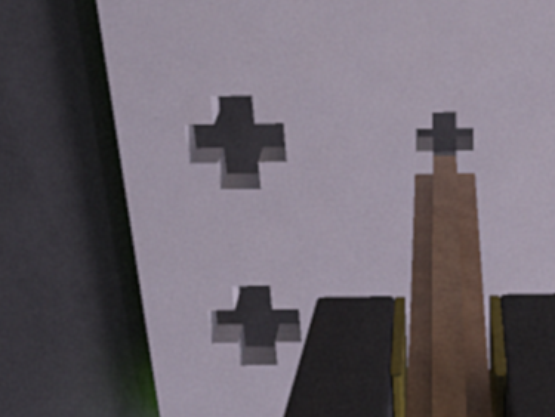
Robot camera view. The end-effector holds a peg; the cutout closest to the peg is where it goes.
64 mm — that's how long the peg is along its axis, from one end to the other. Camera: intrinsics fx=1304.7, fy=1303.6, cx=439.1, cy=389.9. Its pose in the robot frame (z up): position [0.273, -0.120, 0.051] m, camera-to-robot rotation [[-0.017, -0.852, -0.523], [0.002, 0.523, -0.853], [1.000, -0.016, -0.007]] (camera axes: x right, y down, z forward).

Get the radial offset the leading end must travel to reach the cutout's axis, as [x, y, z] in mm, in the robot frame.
[-0.1, 0.0, 0.0]
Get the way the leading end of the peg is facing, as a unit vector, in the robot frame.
[0.00, -1.00, 0.00]
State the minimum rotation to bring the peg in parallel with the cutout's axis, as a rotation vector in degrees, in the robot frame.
[0, 0, 0]
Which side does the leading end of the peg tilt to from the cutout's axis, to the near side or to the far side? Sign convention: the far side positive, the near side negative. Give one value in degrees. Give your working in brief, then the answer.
Leading end at (445, 183)
50 mm back along its center line: (448, 377)
If it were straight, that would be at (448, 377)
The difference has a component of 0.1 px to the far side
At about 8.6 px/mm, that's 0.1 / 8.6 = 0.0 mm
Its tail end leans asin(0.0 / 50) = 0° that way
=> 0
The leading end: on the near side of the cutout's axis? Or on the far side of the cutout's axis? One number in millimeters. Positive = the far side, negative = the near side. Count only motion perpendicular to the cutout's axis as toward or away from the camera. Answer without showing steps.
-0.1
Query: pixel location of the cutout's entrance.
(444, 139)
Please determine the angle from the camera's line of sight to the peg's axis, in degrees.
22 deg
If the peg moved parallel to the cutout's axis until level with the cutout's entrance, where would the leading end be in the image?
(444, 139)
